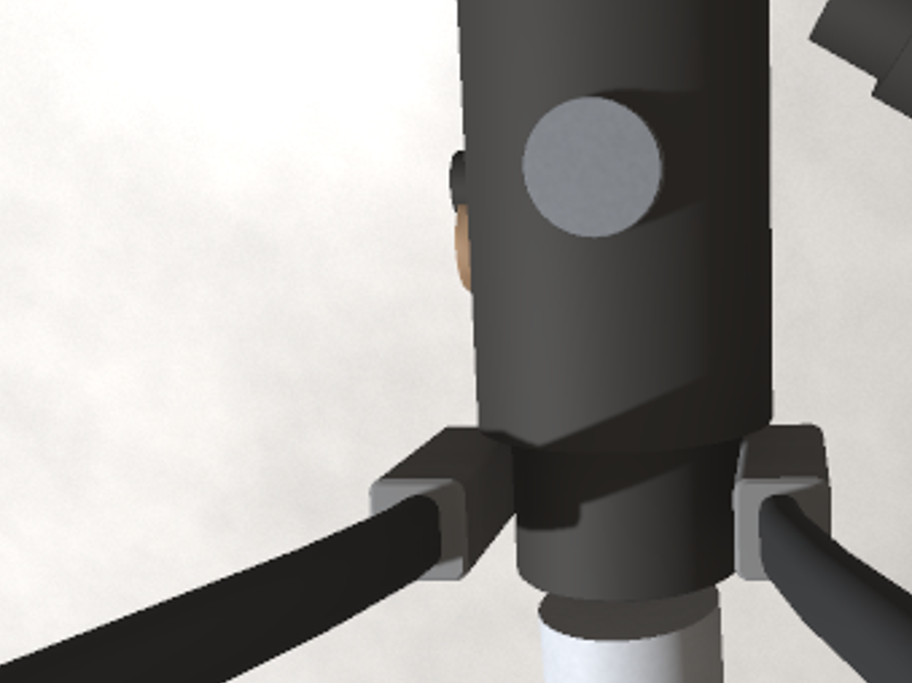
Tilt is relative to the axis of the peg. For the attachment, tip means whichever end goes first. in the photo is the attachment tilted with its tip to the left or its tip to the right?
left
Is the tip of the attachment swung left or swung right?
It's swung left.
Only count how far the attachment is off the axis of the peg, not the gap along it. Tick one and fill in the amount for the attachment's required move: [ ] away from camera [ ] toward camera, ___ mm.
Toward camera, 3 mm
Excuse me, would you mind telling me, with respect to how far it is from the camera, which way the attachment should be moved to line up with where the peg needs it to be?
Nearer the camera
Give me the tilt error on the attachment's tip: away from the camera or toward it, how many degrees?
Toward the camera, 3°
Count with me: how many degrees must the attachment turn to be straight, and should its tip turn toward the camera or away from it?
3 degrees, away from the camera.
